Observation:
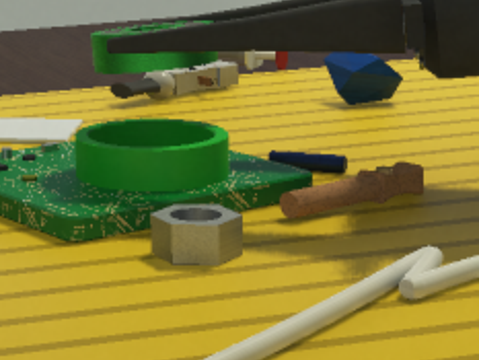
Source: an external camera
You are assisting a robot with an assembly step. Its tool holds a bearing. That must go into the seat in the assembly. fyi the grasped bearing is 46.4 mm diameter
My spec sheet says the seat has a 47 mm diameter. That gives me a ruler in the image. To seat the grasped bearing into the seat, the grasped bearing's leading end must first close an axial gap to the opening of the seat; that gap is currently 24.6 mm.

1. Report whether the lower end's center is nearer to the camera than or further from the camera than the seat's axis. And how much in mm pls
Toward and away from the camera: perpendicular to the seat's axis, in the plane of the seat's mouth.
Unclear from this view: probably between 1.0 mm further and 17.0 mm further. I'd look again from closer, or from another side.

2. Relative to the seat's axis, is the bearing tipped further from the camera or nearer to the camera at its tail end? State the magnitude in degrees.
5 deg further

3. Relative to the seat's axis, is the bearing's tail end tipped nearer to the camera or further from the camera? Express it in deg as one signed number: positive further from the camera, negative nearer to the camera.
5

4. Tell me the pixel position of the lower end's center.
(156, 65)

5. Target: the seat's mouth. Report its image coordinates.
(150, 133)

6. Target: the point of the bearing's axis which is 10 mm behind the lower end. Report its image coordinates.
(153, 39)

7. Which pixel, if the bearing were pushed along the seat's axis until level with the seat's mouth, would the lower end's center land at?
(157, 129)
